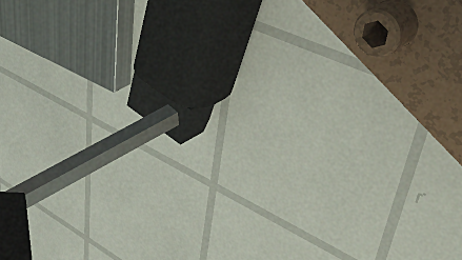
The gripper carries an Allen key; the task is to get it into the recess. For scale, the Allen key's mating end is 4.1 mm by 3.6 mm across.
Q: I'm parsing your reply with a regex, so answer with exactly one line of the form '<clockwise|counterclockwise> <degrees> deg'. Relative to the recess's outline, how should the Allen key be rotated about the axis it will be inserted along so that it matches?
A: clockwise 12 deg
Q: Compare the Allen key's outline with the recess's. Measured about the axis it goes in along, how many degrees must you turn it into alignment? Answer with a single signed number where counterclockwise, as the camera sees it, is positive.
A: -12 degrees
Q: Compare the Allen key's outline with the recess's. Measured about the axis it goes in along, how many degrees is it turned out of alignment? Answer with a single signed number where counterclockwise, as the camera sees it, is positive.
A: +12 degrees
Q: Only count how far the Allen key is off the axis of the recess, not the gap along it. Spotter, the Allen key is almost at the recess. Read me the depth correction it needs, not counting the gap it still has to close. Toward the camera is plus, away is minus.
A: +10.1 mm
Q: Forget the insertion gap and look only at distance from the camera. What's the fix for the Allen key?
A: Move it toward the camera.
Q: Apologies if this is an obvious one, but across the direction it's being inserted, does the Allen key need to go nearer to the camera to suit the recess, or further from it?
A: nearer
